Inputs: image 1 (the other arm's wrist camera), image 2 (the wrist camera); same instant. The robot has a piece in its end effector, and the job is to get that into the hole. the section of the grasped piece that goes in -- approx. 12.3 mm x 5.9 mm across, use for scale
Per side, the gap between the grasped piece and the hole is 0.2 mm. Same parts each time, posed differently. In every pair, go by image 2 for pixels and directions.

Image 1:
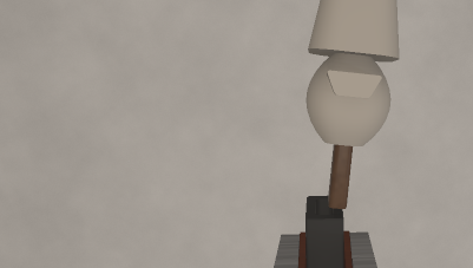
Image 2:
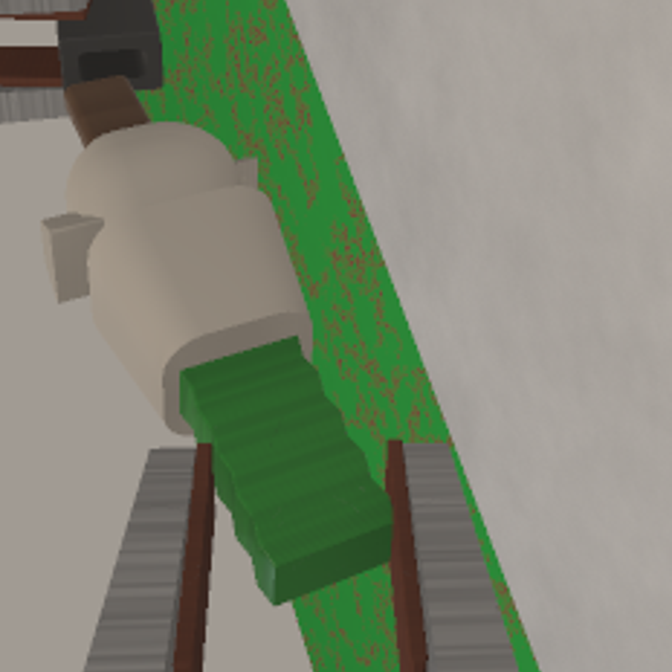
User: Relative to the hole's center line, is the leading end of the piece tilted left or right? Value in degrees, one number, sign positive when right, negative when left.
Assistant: -11.4
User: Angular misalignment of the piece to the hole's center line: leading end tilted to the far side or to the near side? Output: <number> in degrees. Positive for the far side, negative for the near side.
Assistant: -7.6
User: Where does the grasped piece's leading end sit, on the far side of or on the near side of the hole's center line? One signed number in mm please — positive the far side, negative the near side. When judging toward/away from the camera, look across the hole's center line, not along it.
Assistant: 4
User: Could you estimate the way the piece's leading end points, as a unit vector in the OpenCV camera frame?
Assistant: [-0.44, -0.60, 0.67]
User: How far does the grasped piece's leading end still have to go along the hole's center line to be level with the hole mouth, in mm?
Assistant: 2 mm

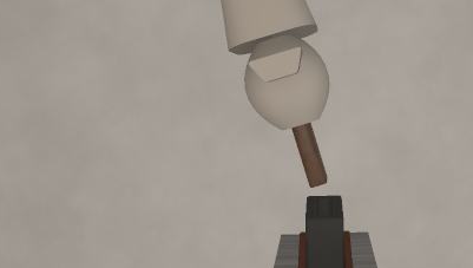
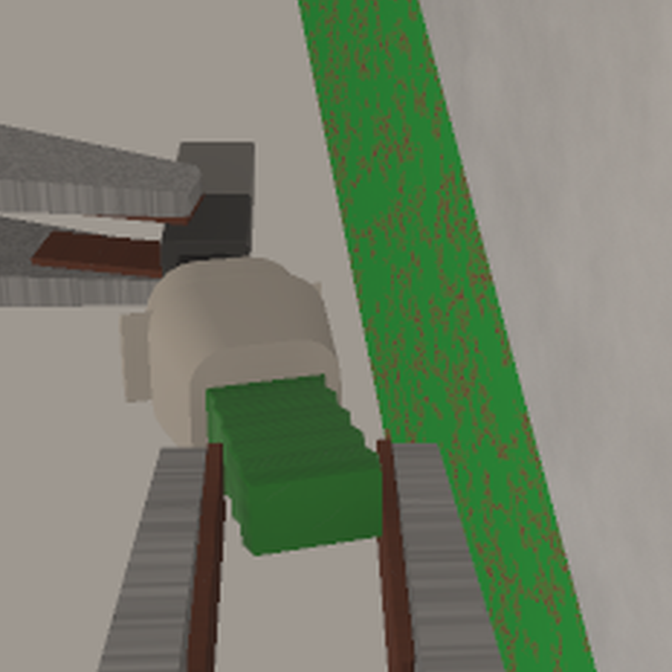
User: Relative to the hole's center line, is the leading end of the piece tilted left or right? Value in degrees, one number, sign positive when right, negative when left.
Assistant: -9.6
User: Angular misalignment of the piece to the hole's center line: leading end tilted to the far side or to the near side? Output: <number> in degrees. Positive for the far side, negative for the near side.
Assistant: 17.7
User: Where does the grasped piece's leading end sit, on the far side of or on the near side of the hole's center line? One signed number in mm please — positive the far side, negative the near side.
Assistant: -2
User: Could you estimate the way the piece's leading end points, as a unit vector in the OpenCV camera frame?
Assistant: [-0.27, -0.18, 0.95]
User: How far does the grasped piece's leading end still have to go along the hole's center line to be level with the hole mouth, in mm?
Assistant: 9 mm

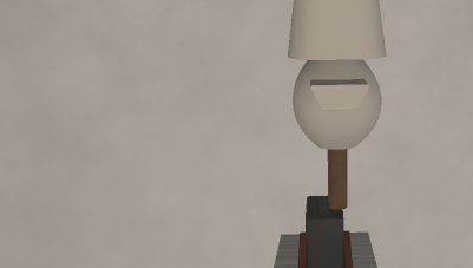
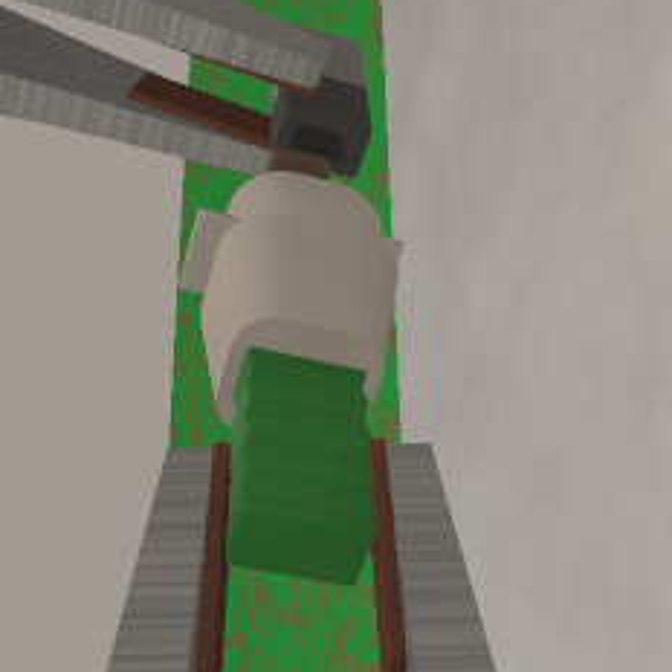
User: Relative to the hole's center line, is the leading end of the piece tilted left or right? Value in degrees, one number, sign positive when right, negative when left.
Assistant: 0.0
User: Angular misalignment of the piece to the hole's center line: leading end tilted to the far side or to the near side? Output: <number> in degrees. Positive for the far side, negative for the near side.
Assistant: 0.0
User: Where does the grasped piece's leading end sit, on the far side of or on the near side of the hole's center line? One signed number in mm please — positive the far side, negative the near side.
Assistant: 3
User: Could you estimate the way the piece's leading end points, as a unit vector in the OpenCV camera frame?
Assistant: [-0.06, -0.45, 0.89]
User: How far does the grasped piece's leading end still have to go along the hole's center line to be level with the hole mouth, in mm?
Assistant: 3 mm

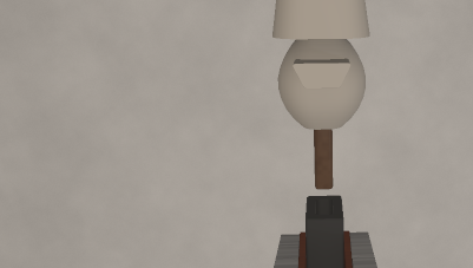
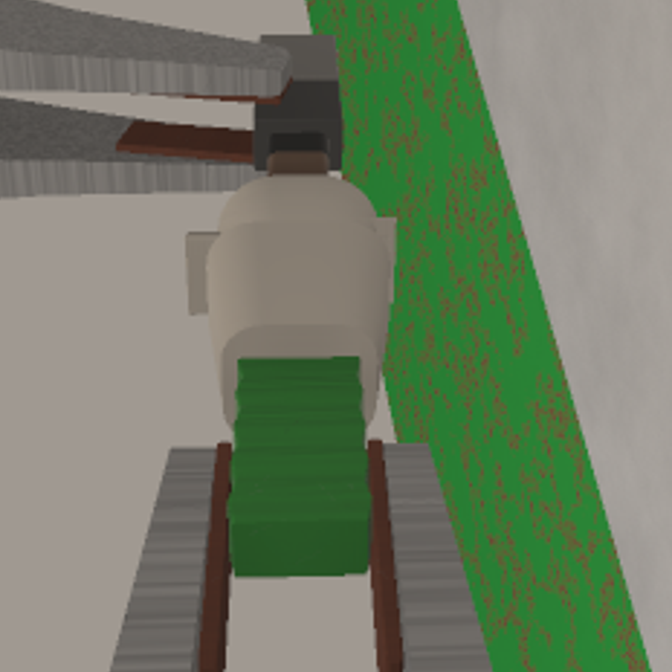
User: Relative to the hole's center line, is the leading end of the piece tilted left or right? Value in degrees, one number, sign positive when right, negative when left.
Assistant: 0.0
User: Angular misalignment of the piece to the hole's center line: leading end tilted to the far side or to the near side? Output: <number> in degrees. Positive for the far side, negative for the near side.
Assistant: 0.0
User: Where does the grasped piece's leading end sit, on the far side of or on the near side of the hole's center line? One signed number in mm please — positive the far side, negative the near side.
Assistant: 0
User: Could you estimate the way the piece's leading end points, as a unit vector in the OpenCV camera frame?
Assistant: [-0.06, -0.45, 0.89]
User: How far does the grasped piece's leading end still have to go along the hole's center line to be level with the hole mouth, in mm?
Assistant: 9 mm

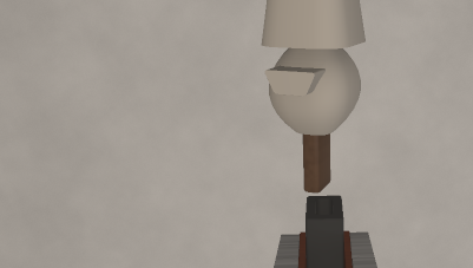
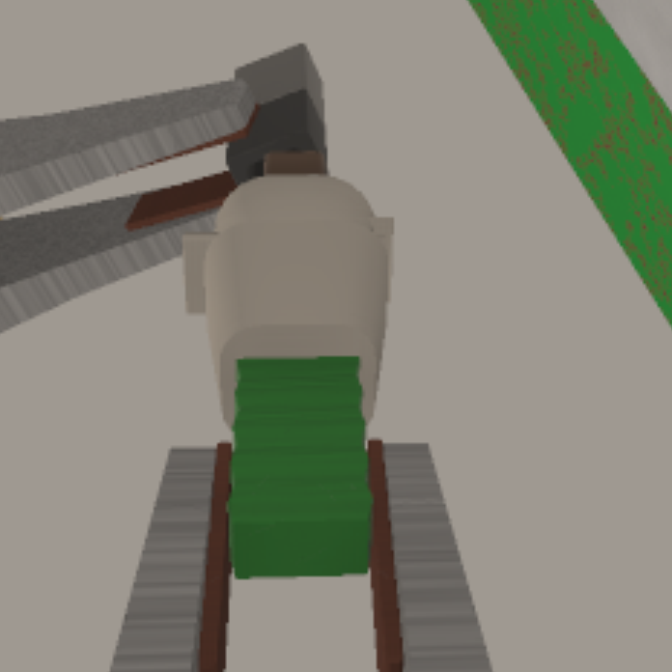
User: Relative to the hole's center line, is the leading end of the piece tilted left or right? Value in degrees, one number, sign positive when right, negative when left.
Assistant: -0.2
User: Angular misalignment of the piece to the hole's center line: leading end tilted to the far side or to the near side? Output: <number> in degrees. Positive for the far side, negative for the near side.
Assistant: -0.1
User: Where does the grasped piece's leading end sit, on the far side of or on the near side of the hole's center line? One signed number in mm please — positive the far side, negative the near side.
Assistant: -4
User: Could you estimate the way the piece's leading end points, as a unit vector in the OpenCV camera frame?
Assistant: [-0.06, -0.45, 0.89]
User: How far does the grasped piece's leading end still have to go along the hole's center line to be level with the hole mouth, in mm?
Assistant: 5 mm

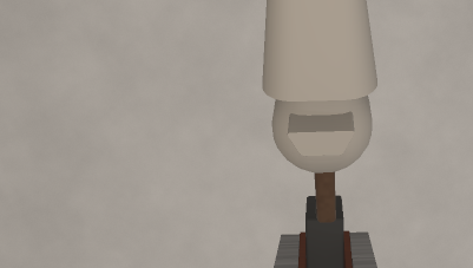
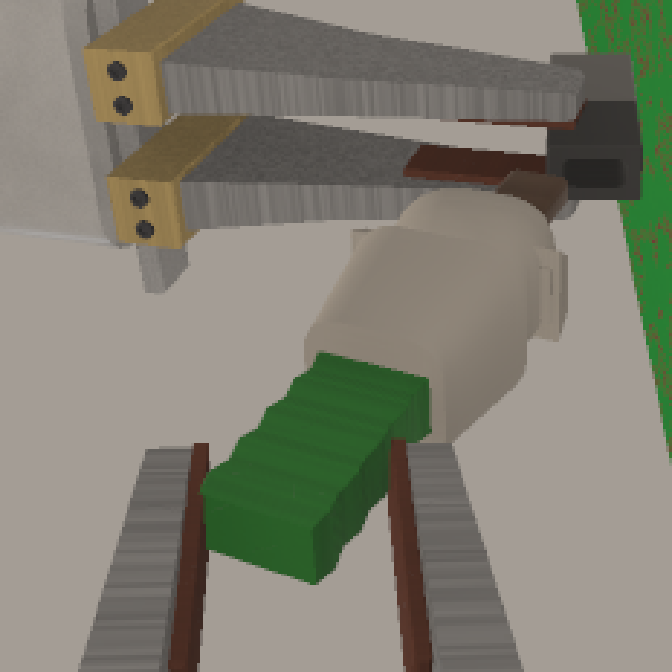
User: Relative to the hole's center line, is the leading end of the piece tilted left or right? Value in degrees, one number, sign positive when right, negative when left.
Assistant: 18.2
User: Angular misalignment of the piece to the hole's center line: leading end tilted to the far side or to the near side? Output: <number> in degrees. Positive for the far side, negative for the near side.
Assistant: 1.3
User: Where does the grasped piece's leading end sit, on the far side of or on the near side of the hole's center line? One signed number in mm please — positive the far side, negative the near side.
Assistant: 1
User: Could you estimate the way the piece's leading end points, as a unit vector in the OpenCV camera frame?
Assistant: [0.45, -0.41, 0.80]
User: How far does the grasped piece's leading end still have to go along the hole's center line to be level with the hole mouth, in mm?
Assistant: 4 mm
